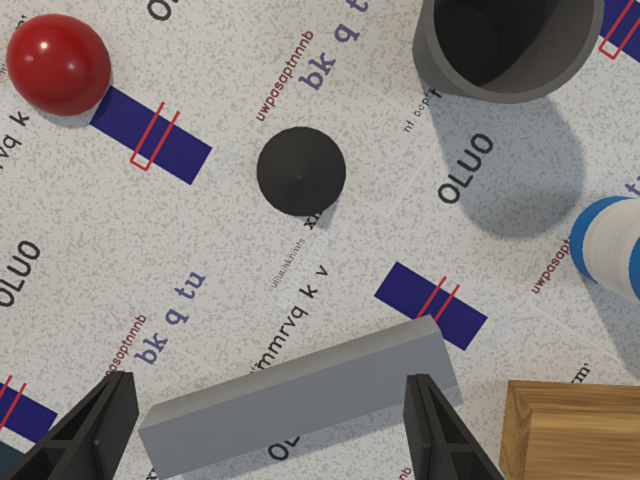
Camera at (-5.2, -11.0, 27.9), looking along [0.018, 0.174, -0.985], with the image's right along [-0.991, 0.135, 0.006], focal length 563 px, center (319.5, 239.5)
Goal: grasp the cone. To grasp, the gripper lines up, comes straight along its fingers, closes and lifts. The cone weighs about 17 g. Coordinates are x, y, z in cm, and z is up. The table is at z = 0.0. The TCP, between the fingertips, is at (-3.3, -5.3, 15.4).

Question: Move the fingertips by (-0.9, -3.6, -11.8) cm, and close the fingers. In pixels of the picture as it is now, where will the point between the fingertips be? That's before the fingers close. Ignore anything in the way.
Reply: (301, 193)

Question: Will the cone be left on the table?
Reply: Yes

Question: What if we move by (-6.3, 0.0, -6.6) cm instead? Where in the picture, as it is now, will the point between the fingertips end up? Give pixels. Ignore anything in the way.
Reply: (465, 286)

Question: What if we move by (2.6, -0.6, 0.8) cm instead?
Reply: (147, 399)

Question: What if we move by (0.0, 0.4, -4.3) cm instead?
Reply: (283, 343)
